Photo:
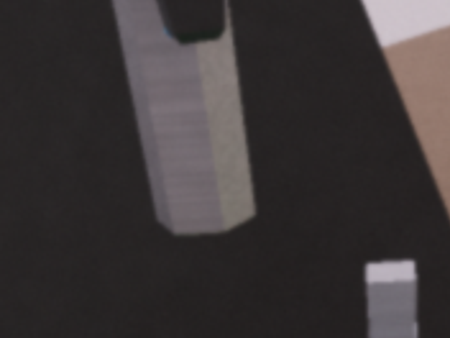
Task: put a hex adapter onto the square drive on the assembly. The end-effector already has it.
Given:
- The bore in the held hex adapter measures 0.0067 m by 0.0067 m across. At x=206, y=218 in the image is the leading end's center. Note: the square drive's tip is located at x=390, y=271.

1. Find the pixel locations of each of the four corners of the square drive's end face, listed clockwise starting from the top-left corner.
x=367, y=264, x=413, y=261, x=415, y=279, x=366, y=282
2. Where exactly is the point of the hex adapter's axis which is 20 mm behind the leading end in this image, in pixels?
x=180, y=61
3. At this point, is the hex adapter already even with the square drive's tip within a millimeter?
no
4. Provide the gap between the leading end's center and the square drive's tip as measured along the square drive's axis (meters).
0.0046 m
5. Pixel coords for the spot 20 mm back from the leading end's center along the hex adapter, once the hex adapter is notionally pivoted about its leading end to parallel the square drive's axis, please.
x=179, y=61
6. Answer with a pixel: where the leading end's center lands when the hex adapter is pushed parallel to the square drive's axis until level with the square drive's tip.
x=211, y=250
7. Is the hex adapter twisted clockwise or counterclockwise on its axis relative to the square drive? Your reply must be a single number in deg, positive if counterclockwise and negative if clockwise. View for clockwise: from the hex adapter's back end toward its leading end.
0
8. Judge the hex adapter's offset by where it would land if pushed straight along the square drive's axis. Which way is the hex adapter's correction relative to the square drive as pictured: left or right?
Right
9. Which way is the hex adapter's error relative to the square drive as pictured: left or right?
Left
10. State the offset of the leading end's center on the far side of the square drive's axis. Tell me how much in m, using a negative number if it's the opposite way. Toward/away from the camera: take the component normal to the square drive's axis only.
0.0148
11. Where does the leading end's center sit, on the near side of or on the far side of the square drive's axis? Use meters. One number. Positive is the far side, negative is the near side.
0.0148
